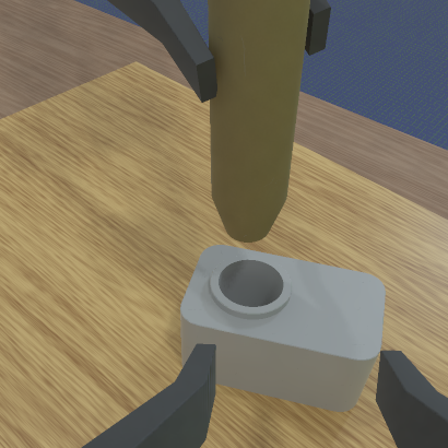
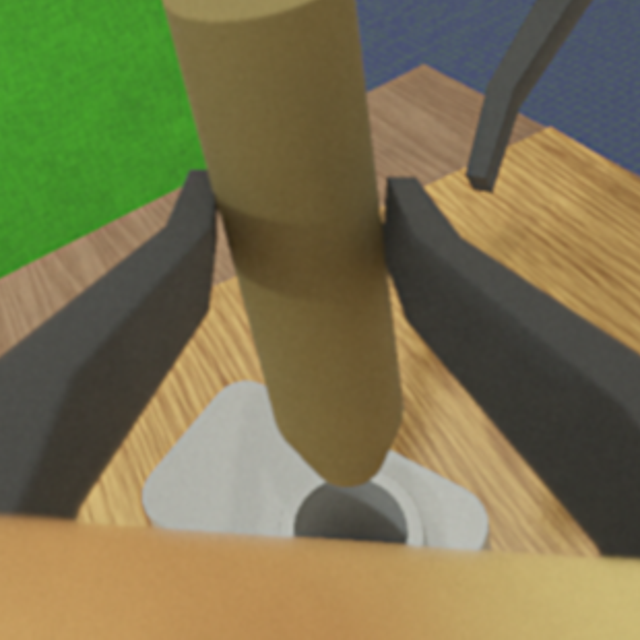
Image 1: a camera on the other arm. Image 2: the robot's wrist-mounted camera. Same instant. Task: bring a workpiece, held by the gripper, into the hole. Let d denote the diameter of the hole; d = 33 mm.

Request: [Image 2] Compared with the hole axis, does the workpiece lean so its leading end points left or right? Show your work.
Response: Leading end at (346, 452)
50 mm back along its center line: (320, 319)
If it were straight, that would be at (311, 321)
The difference has a component of 9.6 px right
At about 4.45 px/mm, that's 9.6 / 4.45 = 2.2 mm
Its upper end leans asin(2.2 / 50) = 3° that way, so its leading end points left
Final answer: Left
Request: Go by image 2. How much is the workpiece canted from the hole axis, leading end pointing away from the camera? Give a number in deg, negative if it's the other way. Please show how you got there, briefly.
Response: If it were straight, the workpiece would be seen about 34° from end-on
It's seen about 34° from end-on
Its upper end leans 34 - 34 = 0°
Final answer: 0
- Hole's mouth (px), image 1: (251, 282)
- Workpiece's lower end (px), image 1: (247, 227)
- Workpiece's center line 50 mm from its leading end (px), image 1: (252, 126)
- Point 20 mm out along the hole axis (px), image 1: (254, 253)
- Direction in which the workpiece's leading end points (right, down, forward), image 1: [0.00, 0.61, 0.79]
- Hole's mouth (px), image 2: (349, 529)
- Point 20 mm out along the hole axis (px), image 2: (337, 490)
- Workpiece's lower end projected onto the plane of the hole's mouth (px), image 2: (367, 529)
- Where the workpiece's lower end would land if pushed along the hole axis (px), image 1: (241, 284)
